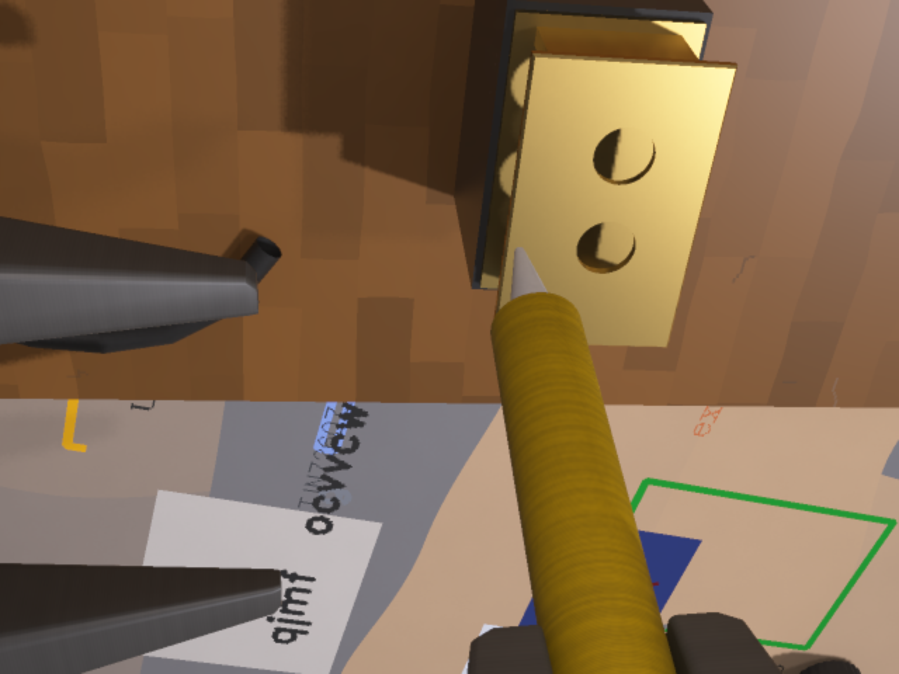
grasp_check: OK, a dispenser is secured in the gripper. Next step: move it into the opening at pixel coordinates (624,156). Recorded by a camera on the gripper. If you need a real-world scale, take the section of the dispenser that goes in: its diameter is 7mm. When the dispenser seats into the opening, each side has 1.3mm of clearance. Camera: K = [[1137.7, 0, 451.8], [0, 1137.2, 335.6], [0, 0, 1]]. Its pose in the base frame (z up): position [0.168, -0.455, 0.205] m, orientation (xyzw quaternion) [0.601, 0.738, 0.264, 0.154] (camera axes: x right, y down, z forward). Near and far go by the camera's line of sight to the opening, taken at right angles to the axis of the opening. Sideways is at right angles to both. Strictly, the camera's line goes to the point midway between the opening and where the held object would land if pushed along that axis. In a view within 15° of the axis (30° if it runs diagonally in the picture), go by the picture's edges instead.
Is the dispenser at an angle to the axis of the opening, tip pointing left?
no
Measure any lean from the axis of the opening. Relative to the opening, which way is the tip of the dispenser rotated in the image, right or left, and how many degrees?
Right, 2 degrees
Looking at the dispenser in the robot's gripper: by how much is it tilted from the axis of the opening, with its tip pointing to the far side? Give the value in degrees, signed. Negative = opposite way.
-2
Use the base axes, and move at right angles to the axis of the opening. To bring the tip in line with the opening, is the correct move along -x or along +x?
-x
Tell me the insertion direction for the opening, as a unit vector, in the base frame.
[0.00, 0.00, -1.00]
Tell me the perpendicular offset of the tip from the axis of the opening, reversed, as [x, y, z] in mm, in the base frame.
[-10.1, 15.9, 0.0]
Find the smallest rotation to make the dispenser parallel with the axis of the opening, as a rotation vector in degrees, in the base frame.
[0, -3, 0]
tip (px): (519, 251)
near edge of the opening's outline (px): (615, 129)
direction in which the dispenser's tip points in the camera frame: [-0.07, -0.61, 0.79]
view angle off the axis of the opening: 30 degrees
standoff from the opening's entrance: 1.56 cm
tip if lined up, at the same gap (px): (648, 207)
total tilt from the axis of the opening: 3 degrees
